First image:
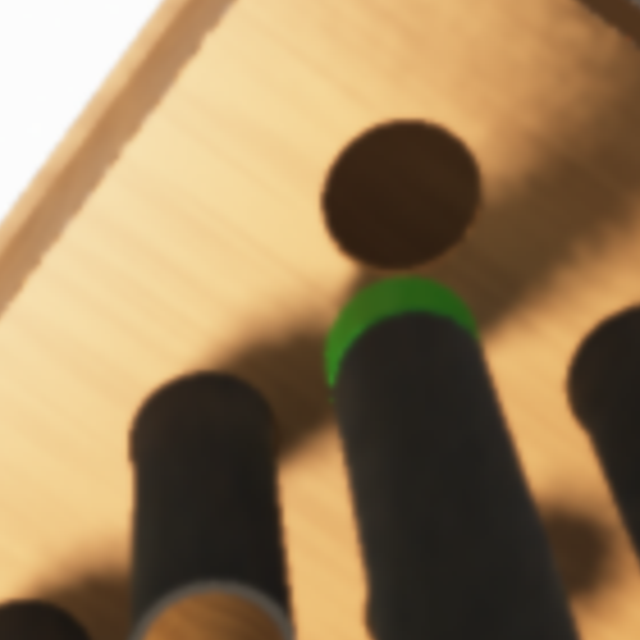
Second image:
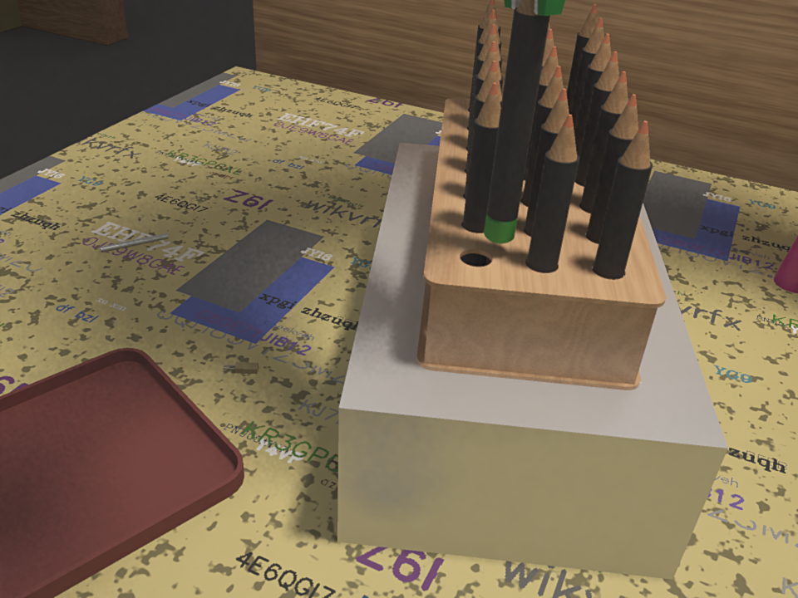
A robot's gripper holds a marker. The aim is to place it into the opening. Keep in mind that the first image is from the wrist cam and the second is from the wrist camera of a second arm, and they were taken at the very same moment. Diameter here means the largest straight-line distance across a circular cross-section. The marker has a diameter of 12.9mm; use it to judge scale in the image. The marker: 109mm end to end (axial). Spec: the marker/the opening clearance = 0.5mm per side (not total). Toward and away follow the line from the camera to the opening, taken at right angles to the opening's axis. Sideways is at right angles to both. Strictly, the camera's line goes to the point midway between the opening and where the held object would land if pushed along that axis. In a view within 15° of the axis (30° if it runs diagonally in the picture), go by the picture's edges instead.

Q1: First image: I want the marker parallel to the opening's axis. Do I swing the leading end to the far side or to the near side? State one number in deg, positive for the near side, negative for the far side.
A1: 0
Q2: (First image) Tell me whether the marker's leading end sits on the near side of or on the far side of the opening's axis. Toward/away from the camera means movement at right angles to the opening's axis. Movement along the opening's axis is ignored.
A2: Far side
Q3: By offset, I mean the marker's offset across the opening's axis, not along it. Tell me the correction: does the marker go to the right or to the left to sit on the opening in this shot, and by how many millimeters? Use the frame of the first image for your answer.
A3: To the right, 3 millimeters
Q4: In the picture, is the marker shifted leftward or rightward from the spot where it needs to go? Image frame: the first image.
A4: It's shifted leftward.
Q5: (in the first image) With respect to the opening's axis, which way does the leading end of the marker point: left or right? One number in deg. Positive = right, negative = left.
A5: 0
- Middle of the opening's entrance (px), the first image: [401, 198]
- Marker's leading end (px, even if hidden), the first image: [400, 346]
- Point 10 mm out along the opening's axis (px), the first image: [410, 229]
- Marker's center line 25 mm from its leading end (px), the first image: [425, 443]
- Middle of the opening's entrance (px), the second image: [476, 258]
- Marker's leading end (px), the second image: [498, 237]
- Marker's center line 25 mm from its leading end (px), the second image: [506, 183]
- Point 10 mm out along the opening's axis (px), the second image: [478, 237]
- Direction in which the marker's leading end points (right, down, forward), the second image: [-0.05, 0.82, 0.58]
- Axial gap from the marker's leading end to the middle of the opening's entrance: 7 mm
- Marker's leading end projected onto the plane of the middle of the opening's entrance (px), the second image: [496, 251]
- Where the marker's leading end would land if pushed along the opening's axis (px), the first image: [394, 320]
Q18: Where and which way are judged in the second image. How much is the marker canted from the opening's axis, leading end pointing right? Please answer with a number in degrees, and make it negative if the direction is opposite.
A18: 0
